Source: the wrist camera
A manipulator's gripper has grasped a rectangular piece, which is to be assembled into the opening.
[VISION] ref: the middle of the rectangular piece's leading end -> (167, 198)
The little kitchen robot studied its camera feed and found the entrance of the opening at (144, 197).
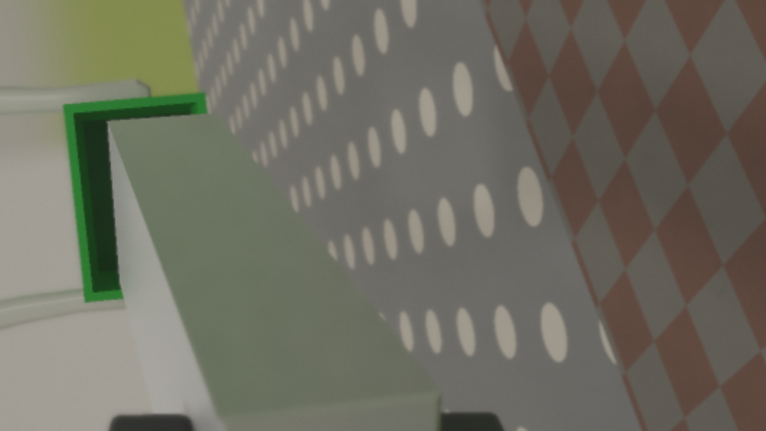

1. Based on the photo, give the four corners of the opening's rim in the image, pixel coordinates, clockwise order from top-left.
(73, 113), (197, 102), (214, 280), (92, 292)
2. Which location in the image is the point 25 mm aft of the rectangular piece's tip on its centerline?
(189, 246)
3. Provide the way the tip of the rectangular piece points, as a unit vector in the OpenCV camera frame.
[-0.19, -0.35, 0.92]
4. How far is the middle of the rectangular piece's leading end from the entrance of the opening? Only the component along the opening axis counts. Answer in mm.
Can't tell exactly from nearly end-on: probably 0 to 17 mm. A side view would settle it.
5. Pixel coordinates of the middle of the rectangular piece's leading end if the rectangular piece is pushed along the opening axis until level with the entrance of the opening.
(164, 196)
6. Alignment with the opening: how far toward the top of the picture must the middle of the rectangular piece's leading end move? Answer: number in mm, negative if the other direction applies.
0
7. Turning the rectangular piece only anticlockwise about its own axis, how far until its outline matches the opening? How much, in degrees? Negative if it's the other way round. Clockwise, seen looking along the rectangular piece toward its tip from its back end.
1.3
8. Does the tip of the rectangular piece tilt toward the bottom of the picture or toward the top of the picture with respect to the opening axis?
up
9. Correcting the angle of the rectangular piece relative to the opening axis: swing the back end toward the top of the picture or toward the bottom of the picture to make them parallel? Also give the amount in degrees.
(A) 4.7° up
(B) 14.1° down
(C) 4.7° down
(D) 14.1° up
D
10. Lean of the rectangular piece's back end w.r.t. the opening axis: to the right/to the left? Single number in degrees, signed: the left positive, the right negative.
-5.3
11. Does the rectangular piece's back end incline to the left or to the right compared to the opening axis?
right
